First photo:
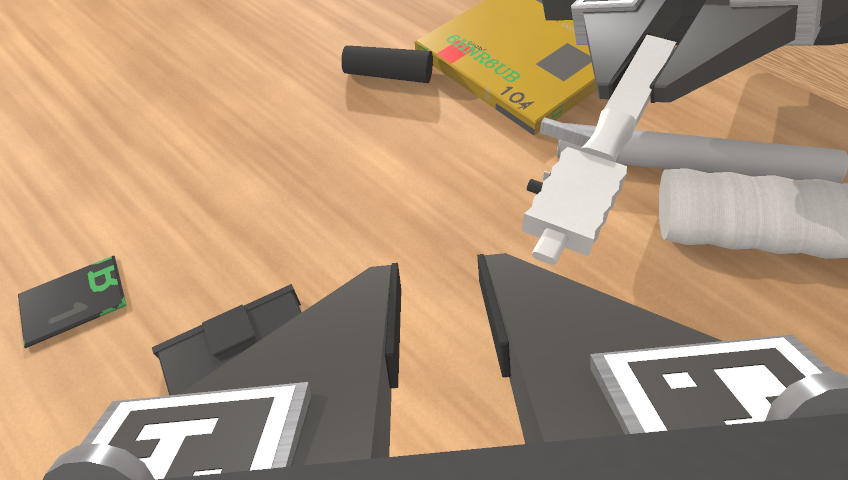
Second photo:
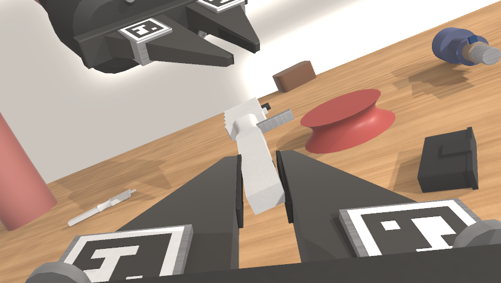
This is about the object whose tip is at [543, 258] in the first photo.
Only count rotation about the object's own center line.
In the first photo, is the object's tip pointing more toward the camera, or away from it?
Toward
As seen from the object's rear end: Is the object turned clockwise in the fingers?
No
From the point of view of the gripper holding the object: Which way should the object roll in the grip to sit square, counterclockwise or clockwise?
Clockwise
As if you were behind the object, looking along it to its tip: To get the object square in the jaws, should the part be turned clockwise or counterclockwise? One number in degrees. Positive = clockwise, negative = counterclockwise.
18
